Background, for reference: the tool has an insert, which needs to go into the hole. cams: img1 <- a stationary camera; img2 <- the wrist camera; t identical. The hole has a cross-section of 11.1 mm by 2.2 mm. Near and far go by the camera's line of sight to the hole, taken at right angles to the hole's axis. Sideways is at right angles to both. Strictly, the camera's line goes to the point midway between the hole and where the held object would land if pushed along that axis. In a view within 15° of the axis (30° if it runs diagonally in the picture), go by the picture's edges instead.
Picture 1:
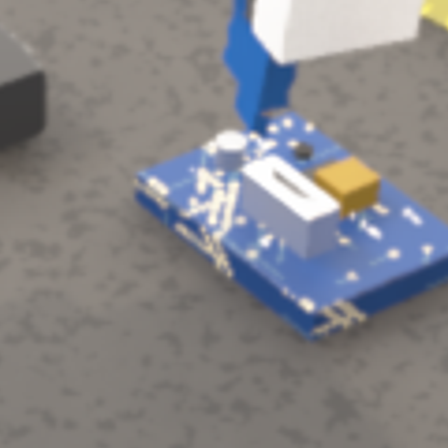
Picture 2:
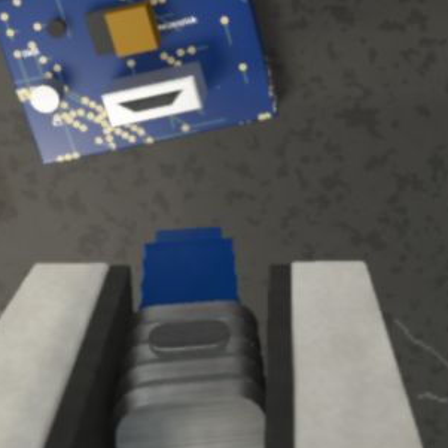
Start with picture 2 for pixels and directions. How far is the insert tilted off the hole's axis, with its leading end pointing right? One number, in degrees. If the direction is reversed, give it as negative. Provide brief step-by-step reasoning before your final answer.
Leading end at (188, 233)
30 mm back along its center line: (191, 370)
If it were straight, that would be at (150, 382)
The difference has a component of 34.5 px right
At about 9.29 px/mm, that's 34.5 / 9.29 = 3.7 mm
Its rear end leans asin(3.7 / 30) = 7° that way, so its leading end points left
=> -7

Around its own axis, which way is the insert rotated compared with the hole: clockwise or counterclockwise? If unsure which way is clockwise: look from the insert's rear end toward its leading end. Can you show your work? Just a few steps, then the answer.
Across its leading end, its midline runs from (157, 235) to (219, 231)
Matched to the hole, that would run from (158, 241) to (218, 224)
So it's rolled about 13° clockwise
=> clockwise

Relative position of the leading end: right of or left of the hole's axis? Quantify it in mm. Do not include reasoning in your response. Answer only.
right, 11.8 mm

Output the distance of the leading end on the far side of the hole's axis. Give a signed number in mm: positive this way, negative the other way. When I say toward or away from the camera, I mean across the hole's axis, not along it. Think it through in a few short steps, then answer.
Picture 2: leading end at (188, 233), hole at (151, 103)
Picture 1: leading end at (247, 120), hole at (291, 184)
Let g be the gap along the axis, d the offset away from picture 2's camera, and s the offset to the right in picture 2
s ≈ 11.8 mm
In picture 2 it looks 14.4 mm out along the axis: 0.42 g + 0.9 d - 0.1 s = 14.4
In picture 1 it looks 8.2 mm out along the axis: 0.83 g - 0.08 d - 0.55 s = 8.2
Solving: g = 18.5 mm, d = 8.7 mm
=> 8.7
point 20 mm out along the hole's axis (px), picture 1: (302, 63)
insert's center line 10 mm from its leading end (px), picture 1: (259, 61)
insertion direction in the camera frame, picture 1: [-0.02, 0.71, 0.70]
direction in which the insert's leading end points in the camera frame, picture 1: [-0.12, 0.61, 0.78]
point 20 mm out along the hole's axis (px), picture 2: (124, 159)
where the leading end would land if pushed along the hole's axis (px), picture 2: (204, 172)
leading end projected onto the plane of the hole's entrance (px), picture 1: (238, 233)
